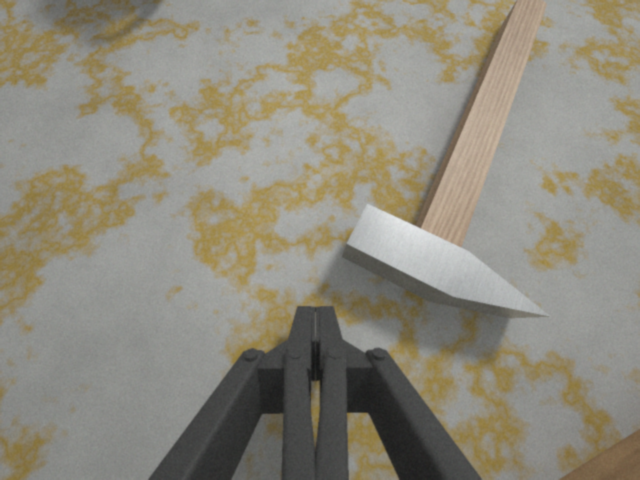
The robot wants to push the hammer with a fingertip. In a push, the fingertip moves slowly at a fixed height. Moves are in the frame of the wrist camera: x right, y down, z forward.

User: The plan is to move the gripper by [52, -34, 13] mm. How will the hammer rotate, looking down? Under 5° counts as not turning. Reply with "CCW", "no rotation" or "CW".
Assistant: no rotation
